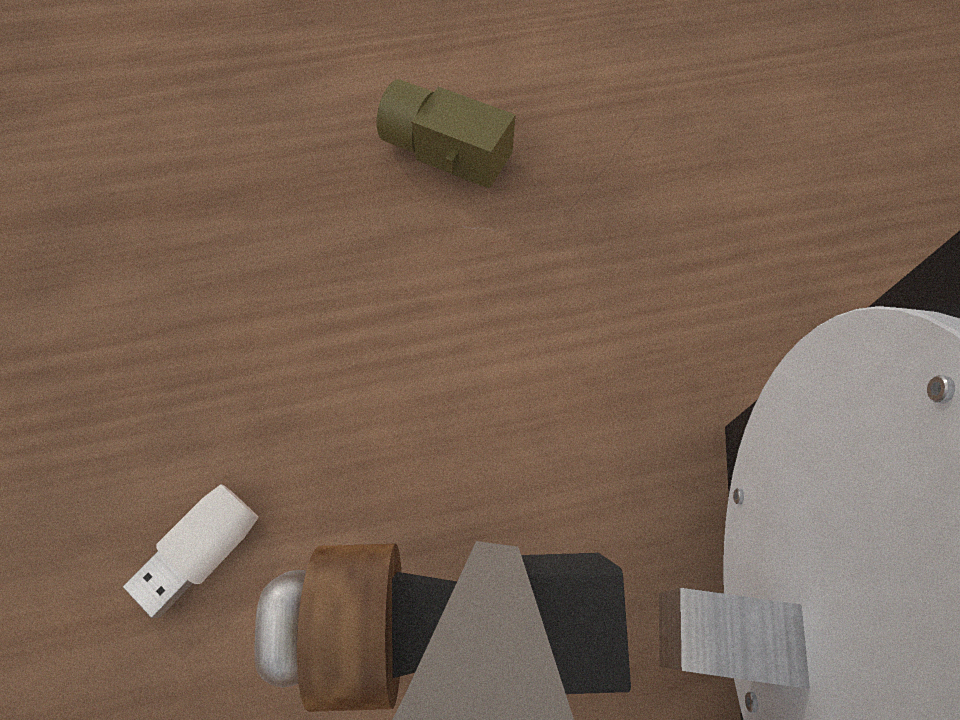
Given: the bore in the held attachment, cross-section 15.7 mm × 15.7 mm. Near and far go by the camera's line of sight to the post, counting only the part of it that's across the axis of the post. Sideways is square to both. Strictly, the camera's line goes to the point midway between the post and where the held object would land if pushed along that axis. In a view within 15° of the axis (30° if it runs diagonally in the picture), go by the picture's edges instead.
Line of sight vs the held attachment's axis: 78.0 deg
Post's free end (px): (669, 628)

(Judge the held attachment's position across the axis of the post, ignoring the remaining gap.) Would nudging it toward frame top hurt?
Yes

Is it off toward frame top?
Yes

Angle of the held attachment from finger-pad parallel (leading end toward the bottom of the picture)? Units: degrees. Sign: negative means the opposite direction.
-8.2

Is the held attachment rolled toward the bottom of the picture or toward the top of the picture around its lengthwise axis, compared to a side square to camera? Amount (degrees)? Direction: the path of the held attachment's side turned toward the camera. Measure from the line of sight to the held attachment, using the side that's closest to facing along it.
13.5 deg down
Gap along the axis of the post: 10.7 mm
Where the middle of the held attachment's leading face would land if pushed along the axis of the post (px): (665, 622)
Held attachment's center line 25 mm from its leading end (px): (493, 619)

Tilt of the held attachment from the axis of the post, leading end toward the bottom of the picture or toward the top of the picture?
Up
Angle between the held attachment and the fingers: 86.1 deg
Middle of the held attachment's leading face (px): (613, 615)

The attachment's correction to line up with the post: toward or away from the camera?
Toward

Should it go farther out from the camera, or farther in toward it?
Farther in toward the camera, 2.8 mm.

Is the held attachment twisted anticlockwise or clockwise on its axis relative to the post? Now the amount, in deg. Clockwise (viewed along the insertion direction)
14.9 deg clockwise

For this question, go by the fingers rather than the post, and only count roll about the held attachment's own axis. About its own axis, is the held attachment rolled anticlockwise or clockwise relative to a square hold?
Anticlockwise
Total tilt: 9.1 deg
